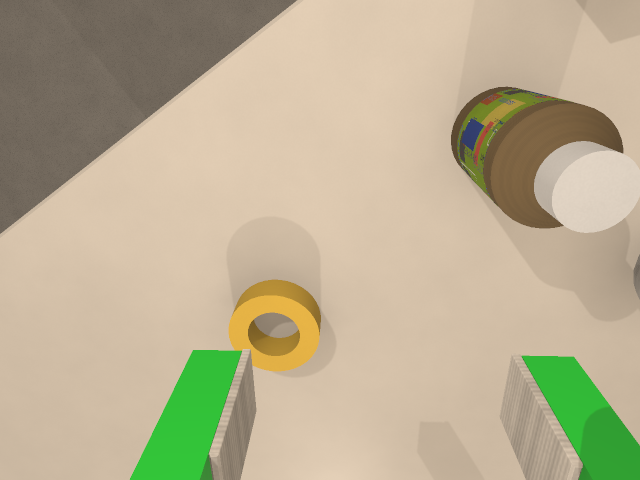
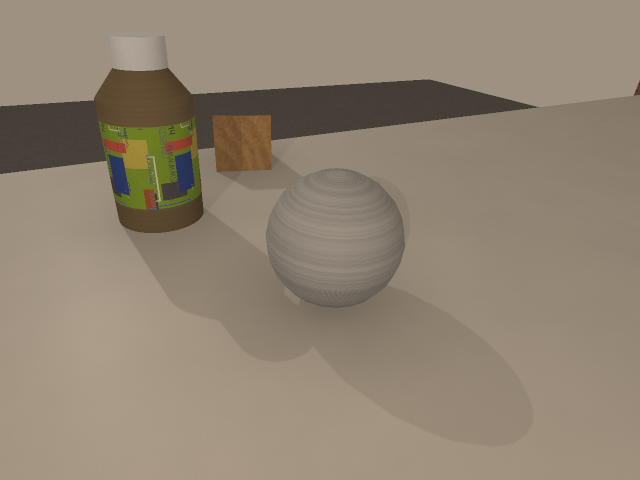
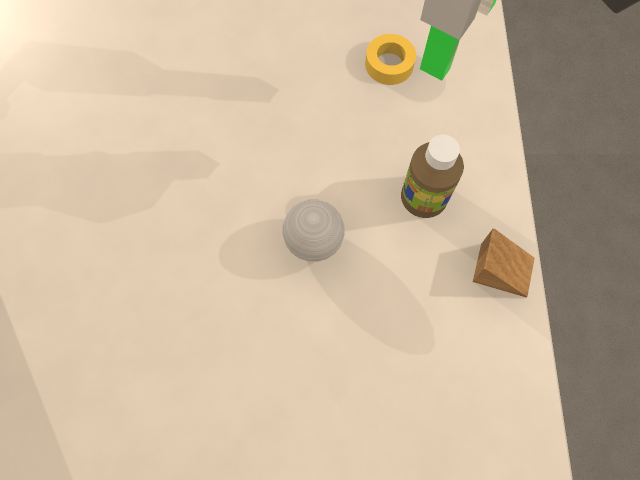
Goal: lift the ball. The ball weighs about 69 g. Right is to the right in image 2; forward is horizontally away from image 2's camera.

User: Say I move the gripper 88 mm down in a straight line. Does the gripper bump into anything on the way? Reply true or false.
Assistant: false
